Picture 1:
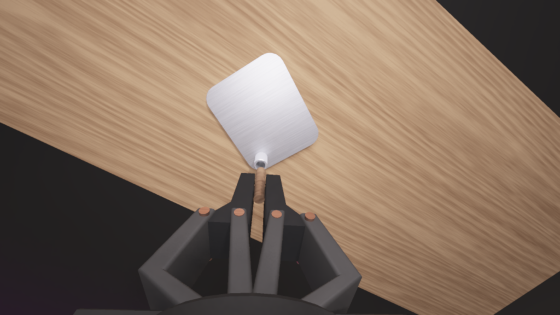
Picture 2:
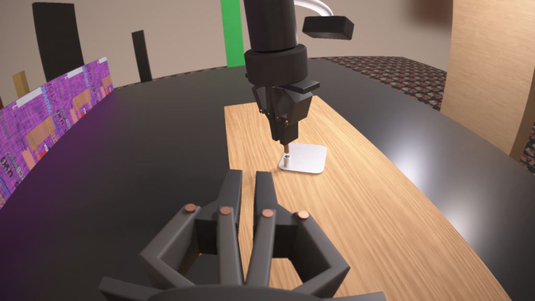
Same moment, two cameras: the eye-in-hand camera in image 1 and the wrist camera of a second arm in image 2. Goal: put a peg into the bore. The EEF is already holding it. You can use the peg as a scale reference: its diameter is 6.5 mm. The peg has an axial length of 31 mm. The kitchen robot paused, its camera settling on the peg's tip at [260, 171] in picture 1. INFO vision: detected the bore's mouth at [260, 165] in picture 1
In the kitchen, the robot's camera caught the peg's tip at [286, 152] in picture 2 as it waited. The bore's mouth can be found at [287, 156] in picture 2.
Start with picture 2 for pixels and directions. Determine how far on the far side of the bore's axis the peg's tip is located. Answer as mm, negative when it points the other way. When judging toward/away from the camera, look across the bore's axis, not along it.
-1
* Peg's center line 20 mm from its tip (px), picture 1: [259, 188]
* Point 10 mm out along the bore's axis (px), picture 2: [286, 150]
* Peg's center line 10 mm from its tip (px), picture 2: [286, 145]
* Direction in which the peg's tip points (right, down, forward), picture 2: [0.13, 0.82, 0.56]
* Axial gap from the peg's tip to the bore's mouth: 7 mm
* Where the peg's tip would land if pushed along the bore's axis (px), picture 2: [286, 156]
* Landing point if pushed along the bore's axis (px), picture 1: [261, 166]

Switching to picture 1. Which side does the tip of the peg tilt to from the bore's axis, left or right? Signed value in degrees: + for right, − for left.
-1

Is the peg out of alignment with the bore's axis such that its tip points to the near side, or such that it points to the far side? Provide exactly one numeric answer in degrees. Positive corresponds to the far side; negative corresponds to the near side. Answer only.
-5

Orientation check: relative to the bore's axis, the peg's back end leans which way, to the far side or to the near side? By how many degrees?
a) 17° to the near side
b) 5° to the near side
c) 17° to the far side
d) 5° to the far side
d
